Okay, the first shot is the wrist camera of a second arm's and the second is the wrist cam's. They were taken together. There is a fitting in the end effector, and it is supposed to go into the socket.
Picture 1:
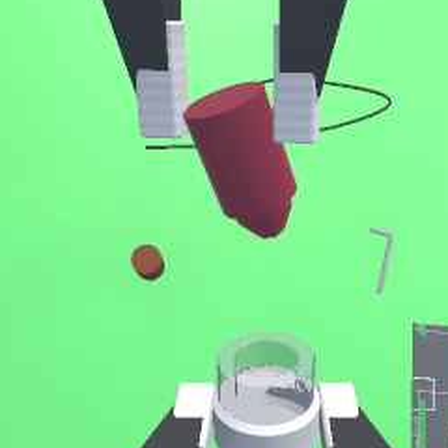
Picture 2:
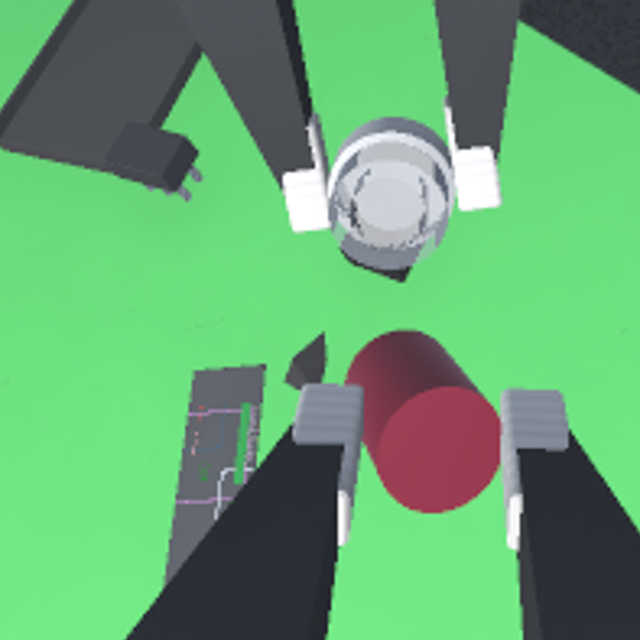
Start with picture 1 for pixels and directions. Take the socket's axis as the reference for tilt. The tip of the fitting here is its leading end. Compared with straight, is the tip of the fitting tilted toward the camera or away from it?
The tip is tilted 9° away from the camera.

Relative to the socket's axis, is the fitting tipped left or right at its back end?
left

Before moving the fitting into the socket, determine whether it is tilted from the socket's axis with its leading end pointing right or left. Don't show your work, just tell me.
right

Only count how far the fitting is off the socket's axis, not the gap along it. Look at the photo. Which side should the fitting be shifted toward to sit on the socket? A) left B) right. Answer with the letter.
A

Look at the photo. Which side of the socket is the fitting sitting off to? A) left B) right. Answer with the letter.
B

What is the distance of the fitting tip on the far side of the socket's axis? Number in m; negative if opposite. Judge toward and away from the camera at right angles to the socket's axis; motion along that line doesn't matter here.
+0.0172

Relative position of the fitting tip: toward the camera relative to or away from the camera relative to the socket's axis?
away
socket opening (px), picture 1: (266, 356)
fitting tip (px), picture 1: (271, 230)
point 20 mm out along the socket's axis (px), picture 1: (266, 283)
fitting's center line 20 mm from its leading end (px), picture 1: (245, 160)
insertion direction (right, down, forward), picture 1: [0.00, 0.92, 0.38]
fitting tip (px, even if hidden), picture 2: (387, 363)
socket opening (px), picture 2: (388, 215)
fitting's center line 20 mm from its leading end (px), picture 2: (415, 408)
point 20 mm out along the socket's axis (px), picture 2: (381, 261)
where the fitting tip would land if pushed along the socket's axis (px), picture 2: (395, 291)
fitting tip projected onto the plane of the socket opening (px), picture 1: (270, 321)

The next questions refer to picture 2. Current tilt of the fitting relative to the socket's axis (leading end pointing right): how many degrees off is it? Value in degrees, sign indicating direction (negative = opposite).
-15

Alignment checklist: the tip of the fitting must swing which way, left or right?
right
